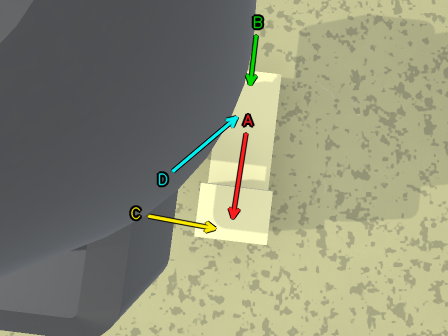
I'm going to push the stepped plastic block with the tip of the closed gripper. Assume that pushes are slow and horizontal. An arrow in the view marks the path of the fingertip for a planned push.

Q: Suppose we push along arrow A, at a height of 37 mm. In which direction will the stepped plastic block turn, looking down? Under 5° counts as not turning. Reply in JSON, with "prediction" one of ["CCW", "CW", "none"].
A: {"prediction": "none"}
